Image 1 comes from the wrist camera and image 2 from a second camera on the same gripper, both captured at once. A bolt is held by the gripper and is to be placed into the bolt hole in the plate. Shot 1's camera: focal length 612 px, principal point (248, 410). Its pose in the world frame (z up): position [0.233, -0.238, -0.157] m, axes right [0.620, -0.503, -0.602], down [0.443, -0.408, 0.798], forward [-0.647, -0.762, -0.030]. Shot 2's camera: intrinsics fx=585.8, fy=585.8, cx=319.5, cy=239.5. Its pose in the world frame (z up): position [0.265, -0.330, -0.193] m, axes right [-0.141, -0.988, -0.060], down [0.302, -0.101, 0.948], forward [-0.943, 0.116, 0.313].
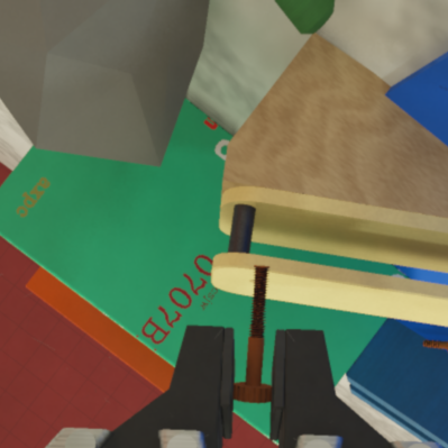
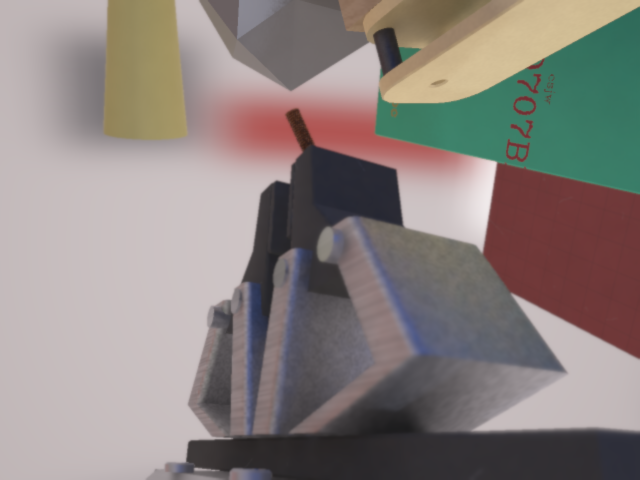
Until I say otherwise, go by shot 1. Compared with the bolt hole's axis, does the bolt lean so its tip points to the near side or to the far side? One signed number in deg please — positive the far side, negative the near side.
-11
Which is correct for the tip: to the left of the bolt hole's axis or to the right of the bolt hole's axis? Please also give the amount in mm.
0.3 mm right
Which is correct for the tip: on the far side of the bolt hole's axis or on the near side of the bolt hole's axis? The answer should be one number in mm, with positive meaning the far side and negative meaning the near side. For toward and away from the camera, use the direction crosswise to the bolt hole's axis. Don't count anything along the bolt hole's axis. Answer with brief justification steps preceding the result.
Shot 1: tip at (261, 265), bolt hole at (258, 281)
Shot 2: tip at (291, 111), bolt hole at (438, 83)
Let g be the gap along the axis, d the offset away from shot 1's camera, and s the offset to the right in shot 1
s ≈ 0.3 mm
In shot 1 it looks -2.8 mm out along the axis: 0.98 g + 0.2 d = -2.8
In shot 2 it looks -26.9 mm across the axis (right is positive): 0.69 d + 0.73 s = -26.9
Solving: g = 5.2 mm, d = -39.3 mm
=> -39.3
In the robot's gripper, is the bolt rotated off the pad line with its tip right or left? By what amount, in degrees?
2° right
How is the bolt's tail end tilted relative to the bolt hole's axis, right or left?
Right
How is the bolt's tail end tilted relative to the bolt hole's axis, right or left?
Right
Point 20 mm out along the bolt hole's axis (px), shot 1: (246, 365)
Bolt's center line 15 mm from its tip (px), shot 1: (255, 352)
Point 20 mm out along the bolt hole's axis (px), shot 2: (461, 169)
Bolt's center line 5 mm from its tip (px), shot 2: (302, 135)
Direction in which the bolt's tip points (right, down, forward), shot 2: [-0.42, -0.91, 0.05]
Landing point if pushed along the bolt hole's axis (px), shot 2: (285, 84)
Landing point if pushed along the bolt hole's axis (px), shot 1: (266, 235)
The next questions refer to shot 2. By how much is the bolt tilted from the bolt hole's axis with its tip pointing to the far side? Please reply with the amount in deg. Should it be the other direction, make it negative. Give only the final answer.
-4
